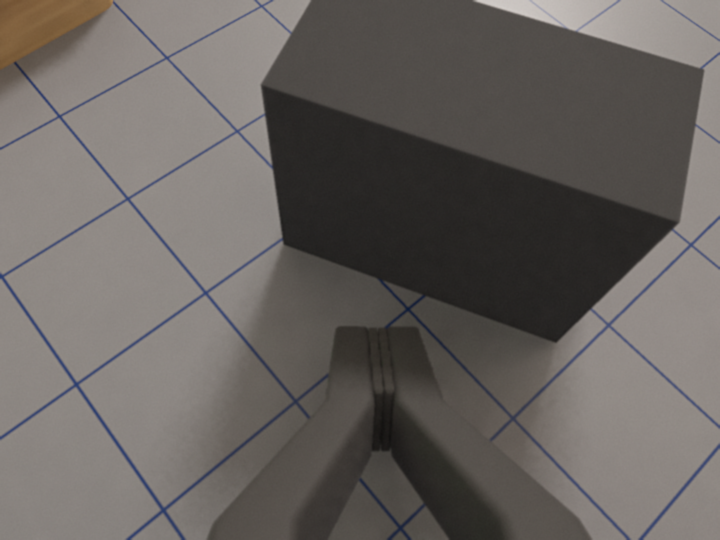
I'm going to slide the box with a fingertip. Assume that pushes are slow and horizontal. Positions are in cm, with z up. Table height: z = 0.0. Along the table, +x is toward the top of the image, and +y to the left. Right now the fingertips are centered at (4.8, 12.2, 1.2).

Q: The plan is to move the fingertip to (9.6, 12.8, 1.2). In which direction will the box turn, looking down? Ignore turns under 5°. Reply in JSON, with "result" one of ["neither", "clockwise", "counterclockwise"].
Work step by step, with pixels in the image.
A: The push goes from (375, 355) to (348, 174).
In the image, it goes mostly up.
The center of mass is at (457, 172). Projected to the push's height, it's at (444, 213).
The push's line passes left of the center of mass.
Pushing up, left of the center of mass, turns it clockwise.
Answer: {"result": "clockwise"}
